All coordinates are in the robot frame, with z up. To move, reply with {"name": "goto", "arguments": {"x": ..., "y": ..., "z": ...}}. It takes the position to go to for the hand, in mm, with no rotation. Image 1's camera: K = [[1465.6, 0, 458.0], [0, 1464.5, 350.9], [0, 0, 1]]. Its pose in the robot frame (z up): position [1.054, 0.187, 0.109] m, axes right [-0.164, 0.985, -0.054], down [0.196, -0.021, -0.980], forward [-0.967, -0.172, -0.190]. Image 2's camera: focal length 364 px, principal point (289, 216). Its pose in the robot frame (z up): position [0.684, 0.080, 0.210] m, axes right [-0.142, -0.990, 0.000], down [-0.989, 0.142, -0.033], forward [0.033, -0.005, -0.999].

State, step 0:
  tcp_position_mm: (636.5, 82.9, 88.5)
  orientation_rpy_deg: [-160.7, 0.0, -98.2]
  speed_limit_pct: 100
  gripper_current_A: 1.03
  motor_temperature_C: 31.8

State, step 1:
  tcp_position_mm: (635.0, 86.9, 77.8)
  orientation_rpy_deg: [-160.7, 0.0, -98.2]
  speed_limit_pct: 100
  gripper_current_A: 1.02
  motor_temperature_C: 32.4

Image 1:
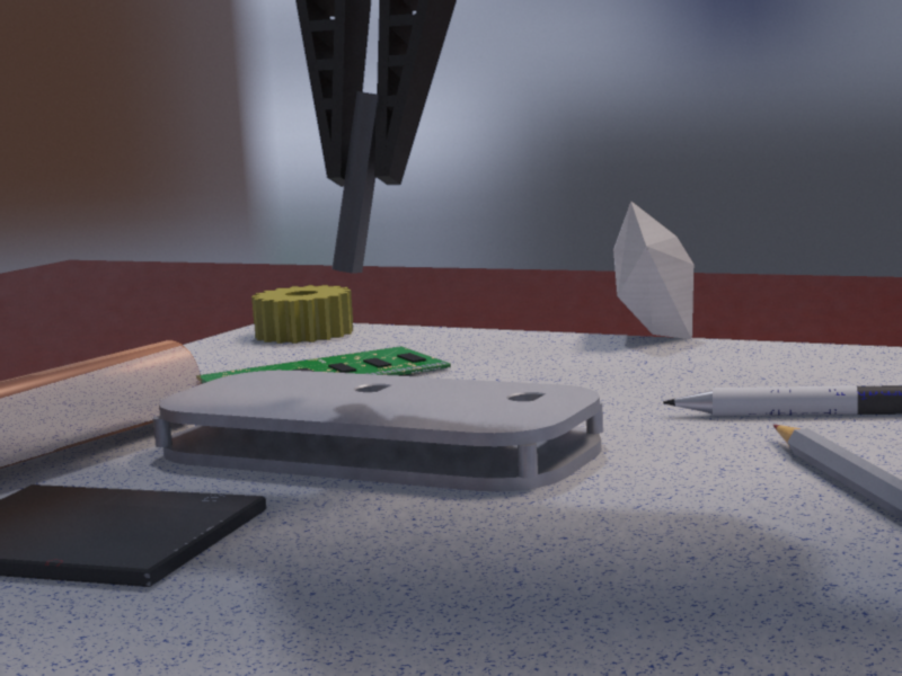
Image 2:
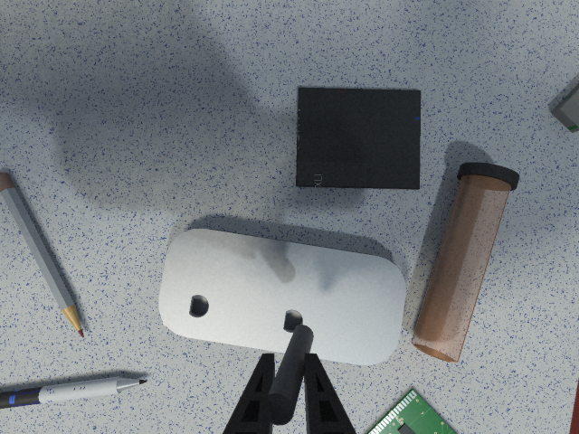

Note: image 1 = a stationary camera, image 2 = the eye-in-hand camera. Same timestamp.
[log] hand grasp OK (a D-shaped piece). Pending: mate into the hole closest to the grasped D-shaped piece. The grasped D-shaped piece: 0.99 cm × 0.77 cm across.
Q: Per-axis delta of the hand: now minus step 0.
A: (-1.5, 4.0, -10.7)

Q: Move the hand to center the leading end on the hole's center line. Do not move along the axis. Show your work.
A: Now at (635.0, 86.9, 77.8)
Move by (-2.2, 4.7, 0.0)
x: 635.0 - 2.2 = 632.8
y: 86.9 + 4.7 = 91.6
z: 77.8 + 0.0 = 77.8
So: {"name": "goto", "arguments": {"x": 632.8, "y": 91.6, "z": 77.8}}

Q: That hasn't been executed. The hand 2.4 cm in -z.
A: {"name": "goto", "arguments": {"x": 635.0, "y": 86.9, "z": 53.8}}
